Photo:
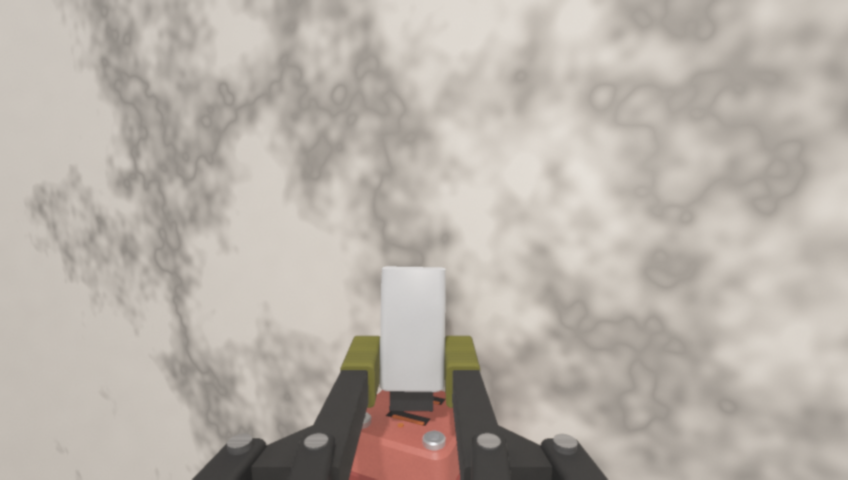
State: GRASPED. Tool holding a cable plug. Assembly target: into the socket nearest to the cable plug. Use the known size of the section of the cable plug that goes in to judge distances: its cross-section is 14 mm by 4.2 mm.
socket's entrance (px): [407, 417]
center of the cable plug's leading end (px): [411, 409]
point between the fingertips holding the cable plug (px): [412, 353]
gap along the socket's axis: 4.4 mm
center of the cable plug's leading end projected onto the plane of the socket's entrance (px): [411, 421]
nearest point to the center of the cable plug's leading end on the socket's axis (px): [407, 404]

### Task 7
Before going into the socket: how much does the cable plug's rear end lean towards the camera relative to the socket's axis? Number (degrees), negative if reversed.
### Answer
-8

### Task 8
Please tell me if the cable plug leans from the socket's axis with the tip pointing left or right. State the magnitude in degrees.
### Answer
left, 1°

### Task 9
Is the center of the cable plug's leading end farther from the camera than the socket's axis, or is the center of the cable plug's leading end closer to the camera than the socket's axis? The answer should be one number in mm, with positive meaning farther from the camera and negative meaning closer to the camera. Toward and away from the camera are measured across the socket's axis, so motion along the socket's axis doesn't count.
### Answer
-2.6

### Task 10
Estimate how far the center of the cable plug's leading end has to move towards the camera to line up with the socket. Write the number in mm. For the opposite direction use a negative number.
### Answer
-2.6

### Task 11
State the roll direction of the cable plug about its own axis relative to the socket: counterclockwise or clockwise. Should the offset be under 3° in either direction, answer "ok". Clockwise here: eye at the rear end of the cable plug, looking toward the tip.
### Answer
counterclockwise
